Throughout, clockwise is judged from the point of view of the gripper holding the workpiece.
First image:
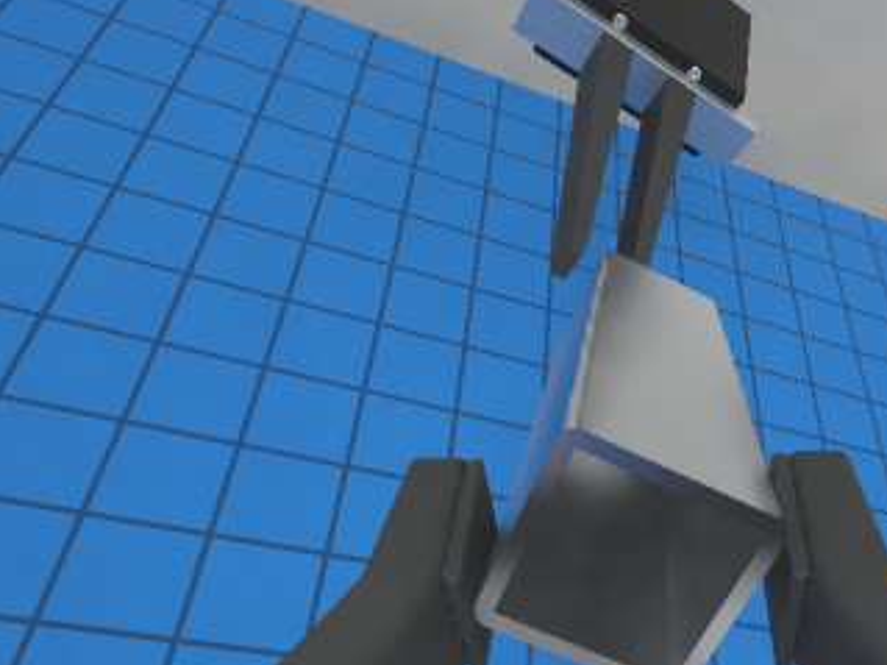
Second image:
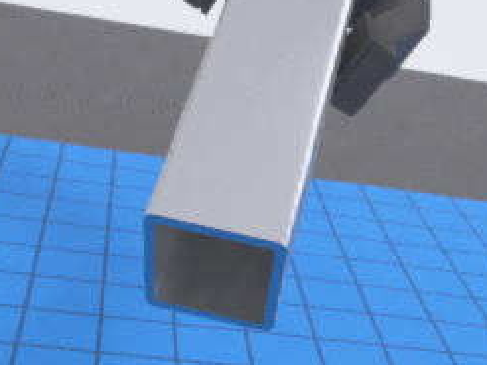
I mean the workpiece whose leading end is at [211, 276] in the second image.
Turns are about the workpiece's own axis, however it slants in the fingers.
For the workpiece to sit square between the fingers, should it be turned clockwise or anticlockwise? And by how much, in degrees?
28 degrees anticlockwise
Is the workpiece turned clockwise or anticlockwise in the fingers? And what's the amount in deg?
28 degrees clockwise
